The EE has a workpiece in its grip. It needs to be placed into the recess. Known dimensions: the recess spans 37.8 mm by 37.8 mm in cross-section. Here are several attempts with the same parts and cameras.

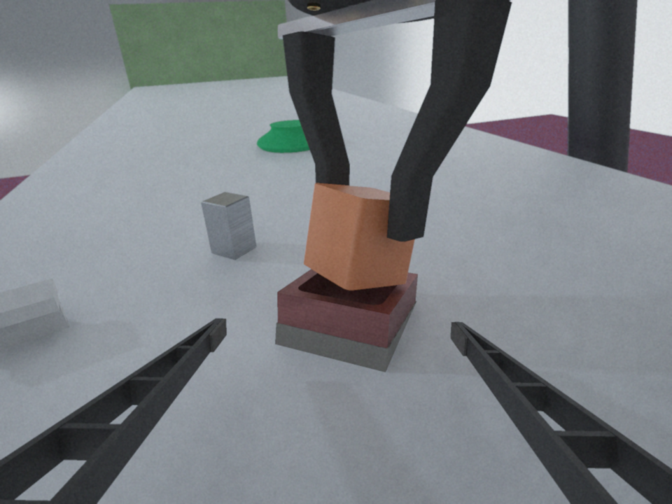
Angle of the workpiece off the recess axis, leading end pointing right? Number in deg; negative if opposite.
-7

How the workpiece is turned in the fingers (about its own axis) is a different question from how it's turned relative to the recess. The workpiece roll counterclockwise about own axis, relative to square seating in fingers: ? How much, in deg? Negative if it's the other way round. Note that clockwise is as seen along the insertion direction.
-4

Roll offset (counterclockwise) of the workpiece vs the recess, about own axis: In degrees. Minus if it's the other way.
-31

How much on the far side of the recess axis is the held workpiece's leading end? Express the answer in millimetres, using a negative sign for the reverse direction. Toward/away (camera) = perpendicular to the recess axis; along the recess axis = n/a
0

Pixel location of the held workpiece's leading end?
(354, 273)

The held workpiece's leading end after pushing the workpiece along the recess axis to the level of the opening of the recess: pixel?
(353, 282)

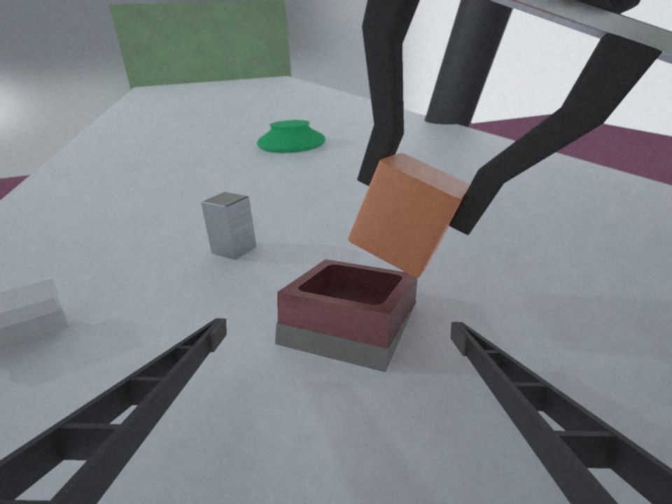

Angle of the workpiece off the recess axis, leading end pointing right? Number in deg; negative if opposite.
-19

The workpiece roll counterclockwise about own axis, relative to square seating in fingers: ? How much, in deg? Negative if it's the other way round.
0

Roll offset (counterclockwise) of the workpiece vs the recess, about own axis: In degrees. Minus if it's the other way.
0

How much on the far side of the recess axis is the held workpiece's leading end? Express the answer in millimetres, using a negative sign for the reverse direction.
7

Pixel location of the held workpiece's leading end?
(392, 247)

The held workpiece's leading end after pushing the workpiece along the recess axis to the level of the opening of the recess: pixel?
(390, 278)
